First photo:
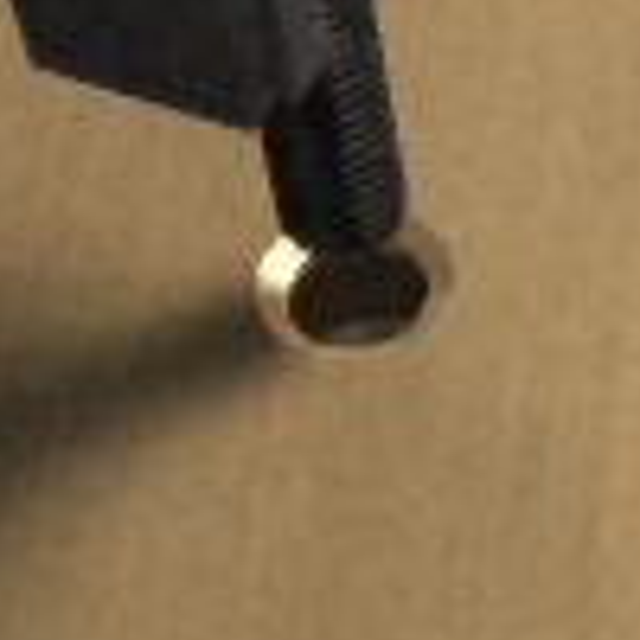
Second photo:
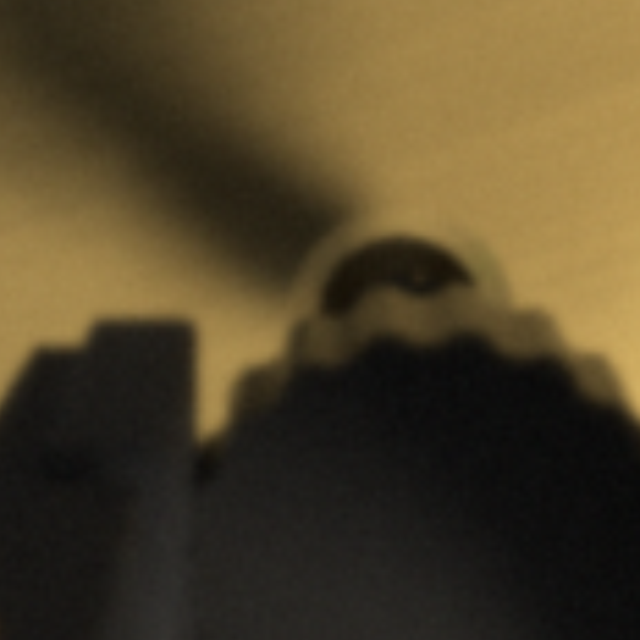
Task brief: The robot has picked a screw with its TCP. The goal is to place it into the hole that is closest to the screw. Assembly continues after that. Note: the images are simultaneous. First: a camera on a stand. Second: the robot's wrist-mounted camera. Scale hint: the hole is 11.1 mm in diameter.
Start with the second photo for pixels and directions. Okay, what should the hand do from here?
It's lined up and straight, so guide it straight in.
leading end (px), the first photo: (344, 211)
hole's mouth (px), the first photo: (355, 282)
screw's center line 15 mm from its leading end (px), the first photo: (316, 74)
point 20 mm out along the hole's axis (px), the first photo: (319, 104)
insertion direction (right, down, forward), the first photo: [0.06, 0.67, 0.74]
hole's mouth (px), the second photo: (400, 321)
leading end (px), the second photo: (409, 349)
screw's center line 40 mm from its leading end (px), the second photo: (431, 544)
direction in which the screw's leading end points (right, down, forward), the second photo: [0.01, -0.26, 0.97]
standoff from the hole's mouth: 0.78 cm
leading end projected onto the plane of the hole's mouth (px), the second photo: (406, 321)
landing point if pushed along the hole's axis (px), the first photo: (357, 278)
